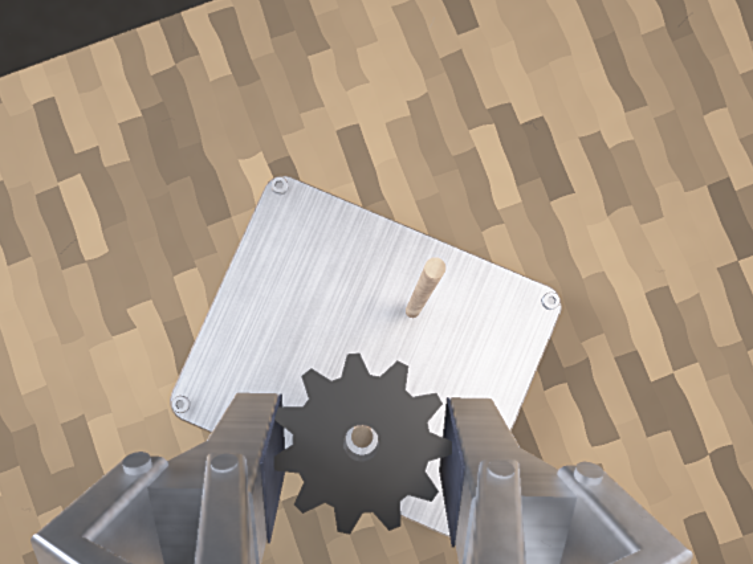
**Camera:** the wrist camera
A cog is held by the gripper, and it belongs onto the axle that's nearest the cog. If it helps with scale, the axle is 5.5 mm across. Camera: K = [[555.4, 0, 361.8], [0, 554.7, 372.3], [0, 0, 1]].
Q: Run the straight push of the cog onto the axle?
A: Yes. It's lined up and straight, so slide it straight on.

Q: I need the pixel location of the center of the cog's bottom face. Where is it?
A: (361, 438)

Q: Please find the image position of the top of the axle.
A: (362, 436)

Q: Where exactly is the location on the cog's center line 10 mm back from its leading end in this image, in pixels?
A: (361, 441)

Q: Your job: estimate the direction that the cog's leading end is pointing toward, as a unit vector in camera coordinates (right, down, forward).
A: [0.01, 0.05, 1.00]

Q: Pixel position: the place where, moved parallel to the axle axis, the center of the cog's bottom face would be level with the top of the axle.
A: (362, 435)

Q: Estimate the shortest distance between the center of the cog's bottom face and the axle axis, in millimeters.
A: 0.4 mm
